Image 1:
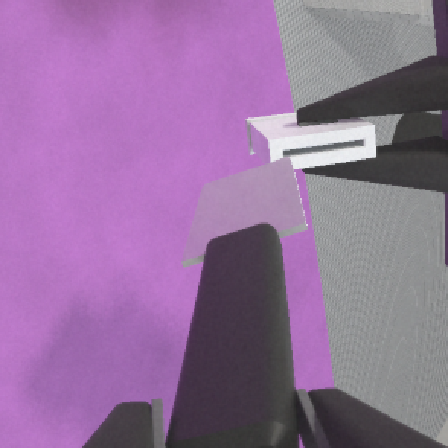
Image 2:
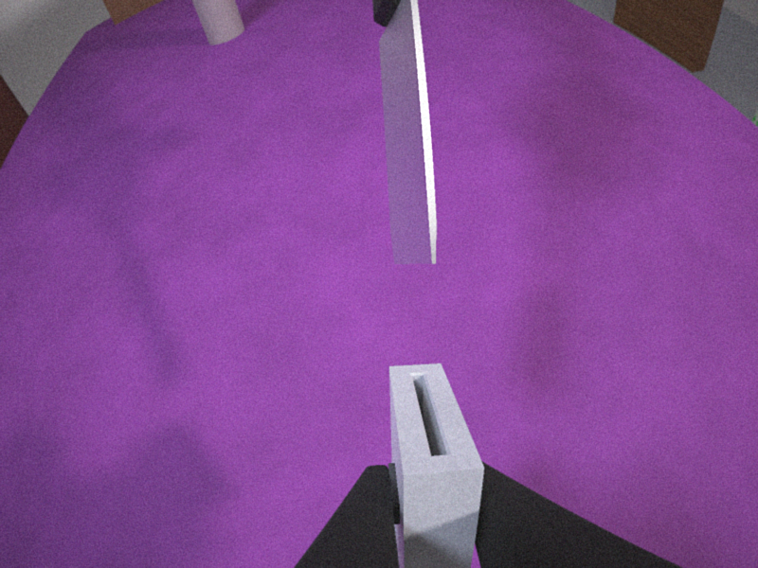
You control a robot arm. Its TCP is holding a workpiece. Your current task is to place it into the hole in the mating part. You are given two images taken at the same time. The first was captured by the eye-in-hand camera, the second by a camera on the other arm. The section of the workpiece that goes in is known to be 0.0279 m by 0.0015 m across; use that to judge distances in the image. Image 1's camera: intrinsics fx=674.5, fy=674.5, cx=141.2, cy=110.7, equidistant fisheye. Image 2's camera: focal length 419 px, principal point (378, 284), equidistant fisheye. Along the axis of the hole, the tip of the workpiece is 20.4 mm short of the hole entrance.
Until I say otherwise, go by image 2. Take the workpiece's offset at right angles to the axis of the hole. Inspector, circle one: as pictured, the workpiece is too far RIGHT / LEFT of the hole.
Left
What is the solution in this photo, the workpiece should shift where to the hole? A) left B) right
B
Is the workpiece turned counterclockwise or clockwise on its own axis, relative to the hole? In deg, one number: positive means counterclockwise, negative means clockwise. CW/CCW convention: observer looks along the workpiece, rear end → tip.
13
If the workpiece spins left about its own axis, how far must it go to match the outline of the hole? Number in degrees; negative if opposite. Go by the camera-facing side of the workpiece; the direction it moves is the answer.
13
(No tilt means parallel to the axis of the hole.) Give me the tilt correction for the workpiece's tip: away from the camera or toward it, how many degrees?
Away from the camera, 9°
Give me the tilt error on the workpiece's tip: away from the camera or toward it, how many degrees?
Toward the camera, 9°
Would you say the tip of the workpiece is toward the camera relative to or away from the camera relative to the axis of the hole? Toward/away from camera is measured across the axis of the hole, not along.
away
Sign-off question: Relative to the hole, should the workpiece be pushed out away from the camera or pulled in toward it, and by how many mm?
In toward the camera, 29.7 mm
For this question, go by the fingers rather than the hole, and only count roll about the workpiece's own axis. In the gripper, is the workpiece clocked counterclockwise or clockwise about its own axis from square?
counterclockwise
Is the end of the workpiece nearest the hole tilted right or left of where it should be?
right
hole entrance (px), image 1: (323, 148)
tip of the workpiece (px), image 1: (247, 171)
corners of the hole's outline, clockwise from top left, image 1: (282, 151), (363, 139), (363, 146), (283, 157)
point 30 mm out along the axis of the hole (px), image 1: (350, 167)
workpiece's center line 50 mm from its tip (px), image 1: (245, 224)
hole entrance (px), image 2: (426, 407)
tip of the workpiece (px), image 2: (412, 263)
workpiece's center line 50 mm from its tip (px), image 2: (399, 62)
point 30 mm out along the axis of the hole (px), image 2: (426, 236)
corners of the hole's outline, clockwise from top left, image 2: (411, 373), (423, 373), (447, 453), (431, 454)
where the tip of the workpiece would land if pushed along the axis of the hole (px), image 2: (413, 346)
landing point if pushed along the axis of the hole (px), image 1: (237, 158)
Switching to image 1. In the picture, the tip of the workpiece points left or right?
right
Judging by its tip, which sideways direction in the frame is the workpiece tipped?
Right
